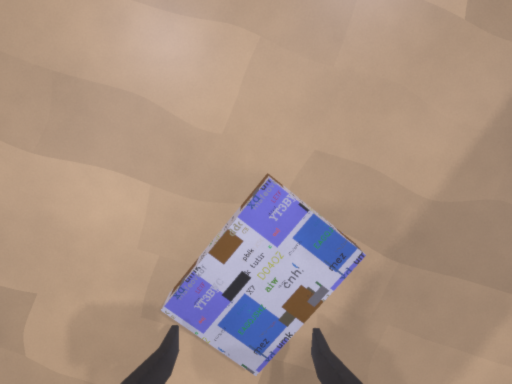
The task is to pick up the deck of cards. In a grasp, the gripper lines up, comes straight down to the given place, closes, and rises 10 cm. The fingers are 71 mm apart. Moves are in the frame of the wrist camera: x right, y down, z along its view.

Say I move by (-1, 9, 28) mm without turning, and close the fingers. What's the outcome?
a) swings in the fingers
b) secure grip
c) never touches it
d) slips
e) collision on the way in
d

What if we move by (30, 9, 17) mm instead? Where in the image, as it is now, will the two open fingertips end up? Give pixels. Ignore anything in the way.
(237, 341) and (357, 343)

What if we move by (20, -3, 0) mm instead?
(216, 333) and (348, 336)

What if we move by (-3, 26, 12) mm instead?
(178, 374) and (302, 376)

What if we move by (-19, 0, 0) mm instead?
(144, 338) and (276, 341)

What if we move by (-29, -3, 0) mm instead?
(124, 333) and (257, 336)
